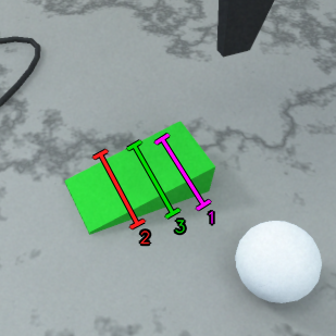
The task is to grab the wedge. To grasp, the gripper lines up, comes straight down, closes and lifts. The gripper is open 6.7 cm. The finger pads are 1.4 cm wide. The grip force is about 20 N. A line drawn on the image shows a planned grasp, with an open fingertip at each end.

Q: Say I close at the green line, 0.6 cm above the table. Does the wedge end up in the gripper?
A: Yes
